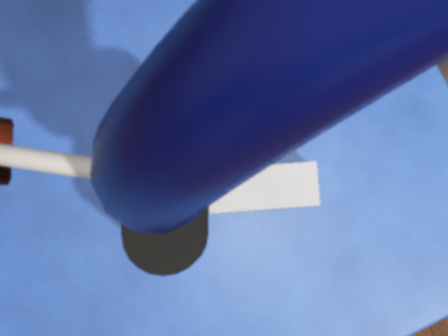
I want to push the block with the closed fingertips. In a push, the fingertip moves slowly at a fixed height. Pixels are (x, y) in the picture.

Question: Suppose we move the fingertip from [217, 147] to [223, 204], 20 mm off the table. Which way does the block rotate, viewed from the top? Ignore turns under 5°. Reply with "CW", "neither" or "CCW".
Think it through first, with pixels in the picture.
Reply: In the picture, it goes mostly down.
The center of mass is at [260, 189].
The push's line passes left of the center of mass.
Pushing down, left of the center of mass, turns it counterclockwise.
Answer: CCW
